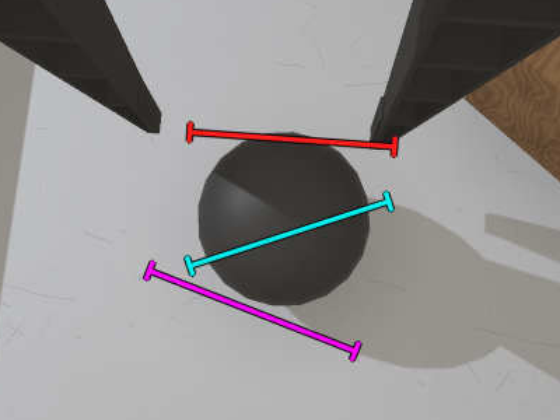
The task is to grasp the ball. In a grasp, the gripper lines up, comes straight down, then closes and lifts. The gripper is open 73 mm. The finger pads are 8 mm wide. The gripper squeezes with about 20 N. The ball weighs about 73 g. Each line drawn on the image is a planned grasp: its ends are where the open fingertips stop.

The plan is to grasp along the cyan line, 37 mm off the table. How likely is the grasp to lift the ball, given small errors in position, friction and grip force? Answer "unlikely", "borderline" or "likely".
likely
